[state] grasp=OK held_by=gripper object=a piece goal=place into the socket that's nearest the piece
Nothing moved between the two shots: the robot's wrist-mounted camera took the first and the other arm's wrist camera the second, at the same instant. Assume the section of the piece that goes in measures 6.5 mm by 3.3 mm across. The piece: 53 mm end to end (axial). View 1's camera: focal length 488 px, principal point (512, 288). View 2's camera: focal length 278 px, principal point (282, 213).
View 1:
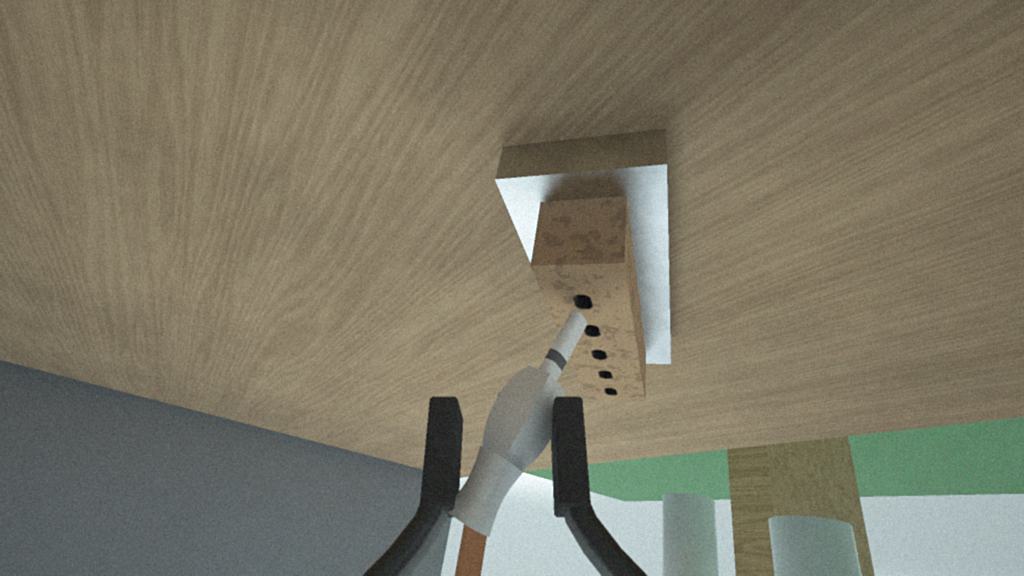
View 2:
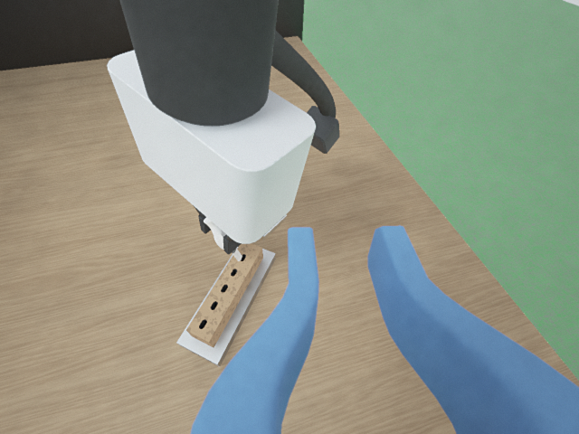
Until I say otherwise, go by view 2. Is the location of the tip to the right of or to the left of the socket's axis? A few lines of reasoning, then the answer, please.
Tip at (239, 258), socket at (242, 257)
Gap along the axis ≈ 2.6 mm
Pushed straight in, it lands at (240, 259)
Its miss has a component of 3.1 px to the left
Scale that way ≈ 1.13 px/mm
Offset = 3.1 / 1.13 = 2.7 mm
Answer: Left
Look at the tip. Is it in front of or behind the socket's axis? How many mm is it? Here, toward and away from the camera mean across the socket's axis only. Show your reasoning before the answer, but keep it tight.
View 2: tip at (239, 258), socket at (242, 257)
View 1: tip at (579, 317), socket at (583, 302)
Let g be the gap along the axis, d the offset away from view 2's camera, and s the offset to the right in view 2
s ≈ -2.7 mm
In view 2 it looks 0.1 mm out along the axis: 0.5 g + 0.87 d + 0.01 s = 0.1
In view 1 it looks 3.8 mm out along the axis: 0.87 g - 0.3 d - 0.39 s = 3.8
Solving: g = 2.7 mm, d = -1.4 mm
Answer: 1.4 mm in front
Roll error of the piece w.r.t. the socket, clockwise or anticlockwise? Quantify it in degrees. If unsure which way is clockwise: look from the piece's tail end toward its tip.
12 deg anticlockwise
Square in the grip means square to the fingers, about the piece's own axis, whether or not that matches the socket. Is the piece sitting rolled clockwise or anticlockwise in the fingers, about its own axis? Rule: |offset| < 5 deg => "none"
Anticlockwise
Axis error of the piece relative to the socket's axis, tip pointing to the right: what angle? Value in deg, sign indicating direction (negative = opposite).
16
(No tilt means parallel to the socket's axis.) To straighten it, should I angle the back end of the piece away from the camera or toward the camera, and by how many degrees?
Toward the camera, 15 degrees
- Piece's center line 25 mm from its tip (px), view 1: (531, 404)
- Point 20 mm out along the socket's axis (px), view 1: (576, 378)
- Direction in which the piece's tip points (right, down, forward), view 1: [0.49, -0.79, 0.36]
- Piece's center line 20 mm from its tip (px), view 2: (229, 244)
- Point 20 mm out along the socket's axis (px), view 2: (240, 246)
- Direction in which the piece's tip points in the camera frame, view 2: [0.34, 0.70, 0.63]
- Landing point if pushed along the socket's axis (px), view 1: (580, 307)
